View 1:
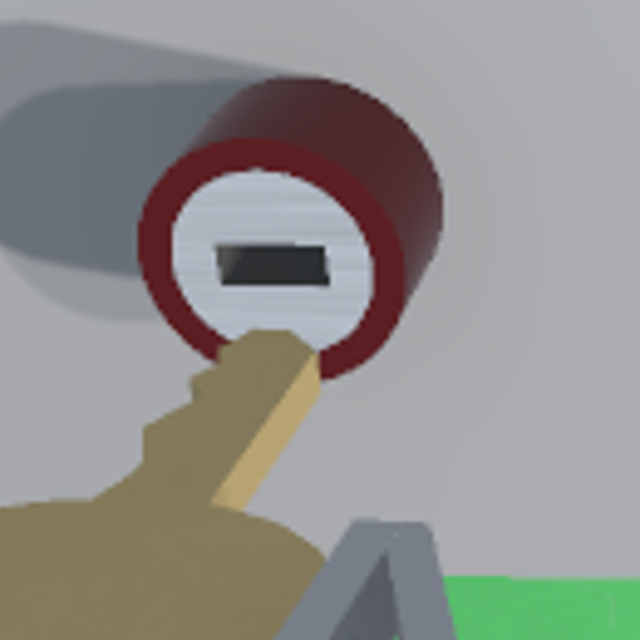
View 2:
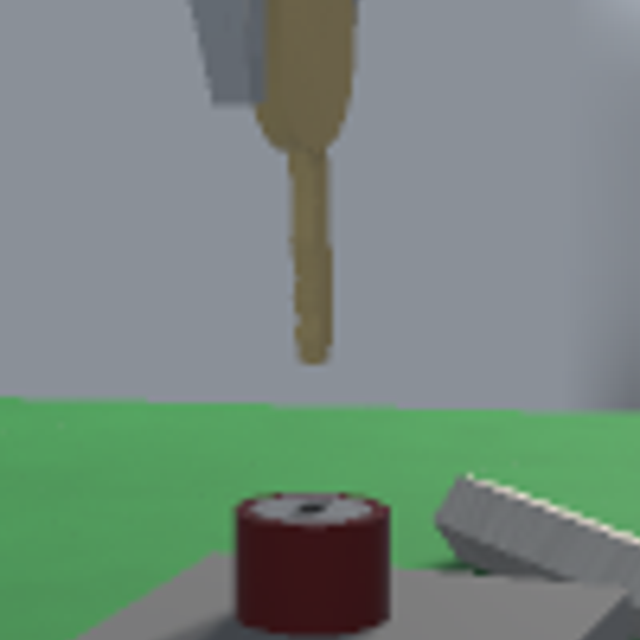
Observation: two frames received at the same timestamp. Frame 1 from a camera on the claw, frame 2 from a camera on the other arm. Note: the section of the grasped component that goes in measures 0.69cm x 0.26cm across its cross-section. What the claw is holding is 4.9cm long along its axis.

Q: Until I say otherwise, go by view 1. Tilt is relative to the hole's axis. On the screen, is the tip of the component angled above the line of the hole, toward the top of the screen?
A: No
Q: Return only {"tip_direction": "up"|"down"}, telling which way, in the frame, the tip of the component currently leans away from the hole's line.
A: {"tip_direction": "down"}
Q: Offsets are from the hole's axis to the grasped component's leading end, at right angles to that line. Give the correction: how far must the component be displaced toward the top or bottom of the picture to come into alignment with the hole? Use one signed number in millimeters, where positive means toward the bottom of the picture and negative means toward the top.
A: +1.2 mm
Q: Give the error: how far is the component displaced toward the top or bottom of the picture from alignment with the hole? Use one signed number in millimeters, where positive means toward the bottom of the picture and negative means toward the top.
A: -1.2 mm
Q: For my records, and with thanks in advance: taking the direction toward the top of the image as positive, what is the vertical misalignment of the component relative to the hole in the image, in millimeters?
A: +1.2 mm
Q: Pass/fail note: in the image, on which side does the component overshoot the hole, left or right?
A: Right
